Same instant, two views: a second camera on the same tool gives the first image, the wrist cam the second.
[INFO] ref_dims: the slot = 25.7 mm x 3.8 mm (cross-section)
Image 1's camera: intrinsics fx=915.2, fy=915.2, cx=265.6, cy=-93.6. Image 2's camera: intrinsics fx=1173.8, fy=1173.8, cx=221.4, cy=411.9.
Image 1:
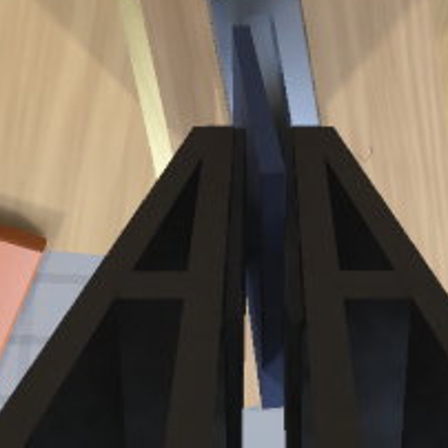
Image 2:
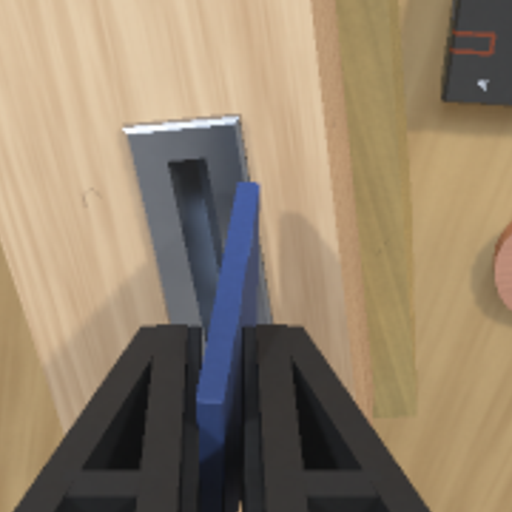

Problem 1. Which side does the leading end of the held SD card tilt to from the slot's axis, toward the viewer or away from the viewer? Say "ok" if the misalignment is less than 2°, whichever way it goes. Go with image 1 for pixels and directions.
ok
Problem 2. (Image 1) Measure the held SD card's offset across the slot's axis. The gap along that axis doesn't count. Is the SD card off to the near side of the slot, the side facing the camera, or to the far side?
near
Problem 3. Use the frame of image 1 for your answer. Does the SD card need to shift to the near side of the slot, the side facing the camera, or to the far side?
far
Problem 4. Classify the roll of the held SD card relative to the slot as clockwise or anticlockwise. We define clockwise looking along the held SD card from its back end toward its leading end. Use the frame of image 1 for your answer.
Clockwise
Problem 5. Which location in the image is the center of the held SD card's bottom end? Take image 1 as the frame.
[241, 118]
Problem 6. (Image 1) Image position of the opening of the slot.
[274, 111]
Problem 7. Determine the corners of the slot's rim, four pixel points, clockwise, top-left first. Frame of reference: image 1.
[241, 17], [272, 11], [304, 198], [275, 204]
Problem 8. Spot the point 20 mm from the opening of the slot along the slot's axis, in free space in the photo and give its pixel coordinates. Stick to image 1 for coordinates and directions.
[297, 203]
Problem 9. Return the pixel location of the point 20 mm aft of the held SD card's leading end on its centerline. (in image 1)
[259, 214]
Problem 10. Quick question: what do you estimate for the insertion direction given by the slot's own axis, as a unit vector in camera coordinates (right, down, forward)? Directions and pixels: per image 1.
[-0.11, -0.26, 0.96]
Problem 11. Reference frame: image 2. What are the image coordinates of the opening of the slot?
[208, 271]
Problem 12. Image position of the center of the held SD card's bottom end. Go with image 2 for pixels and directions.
[247, 286]
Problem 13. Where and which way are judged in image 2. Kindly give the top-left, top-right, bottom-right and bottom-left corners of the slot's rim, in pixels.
[167, 161], [205, 157], [245, 368], [211, 370]
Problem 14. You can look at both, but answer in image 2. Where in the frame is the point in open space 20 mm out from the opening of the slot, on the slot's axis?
[182, 398]
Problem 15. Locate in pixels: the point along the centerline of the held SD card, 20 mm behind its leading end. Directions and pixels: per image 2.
[226, 416]
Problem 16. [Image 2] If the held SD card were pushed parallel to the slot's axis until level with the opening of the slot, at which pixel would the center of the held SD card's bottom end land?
[249, 276]
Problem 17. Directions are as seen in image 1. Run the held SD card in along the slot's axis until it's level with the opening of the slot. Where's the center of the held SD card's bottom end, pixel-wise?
[240, 111]
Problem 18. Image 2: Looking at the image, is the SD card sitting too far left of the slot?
No
